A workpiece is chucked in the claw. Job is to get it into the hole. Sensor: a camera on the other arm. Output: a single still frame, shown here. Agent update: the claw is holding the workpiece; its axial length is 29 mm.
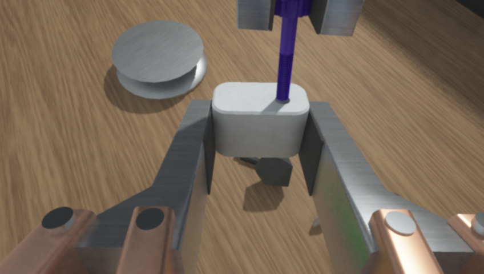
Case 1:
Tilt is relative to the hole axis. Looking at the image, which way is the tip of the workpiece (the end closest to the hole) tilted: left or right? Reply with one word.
right
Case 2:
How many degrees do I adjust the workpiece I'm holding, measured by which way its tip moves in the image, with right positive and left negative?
-2°
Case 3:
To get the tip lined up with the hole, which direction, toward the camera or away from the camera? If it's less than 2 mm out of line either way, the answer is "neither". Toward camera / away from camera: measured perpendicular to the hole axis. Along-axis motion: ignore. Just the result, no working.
neither
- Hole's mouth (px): [282, 99]
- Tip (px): [282, 97]
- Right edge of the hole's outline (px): [290, 100]
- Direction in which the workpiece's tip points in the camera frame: [0.02, 0.73, 0.69]
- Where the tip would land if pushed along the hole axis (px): [282, 99]
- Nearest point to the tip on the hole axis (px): [282, 97]
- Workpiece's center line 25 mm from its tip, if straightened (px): [294, 11]
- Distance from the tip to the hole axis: 0.2 mm
